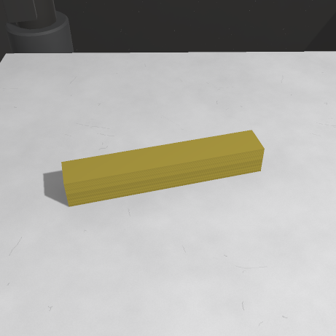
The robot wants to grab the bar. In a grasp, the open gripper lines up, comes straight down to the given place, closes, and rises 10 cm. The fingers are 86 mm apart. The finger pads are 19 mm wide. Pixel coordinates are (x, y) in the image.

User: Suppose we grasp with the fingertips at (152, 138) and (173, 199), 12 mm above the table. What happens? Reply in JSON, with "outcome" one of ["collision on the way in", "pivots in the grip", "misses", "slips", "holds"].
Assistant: {"outcome": "holds"}
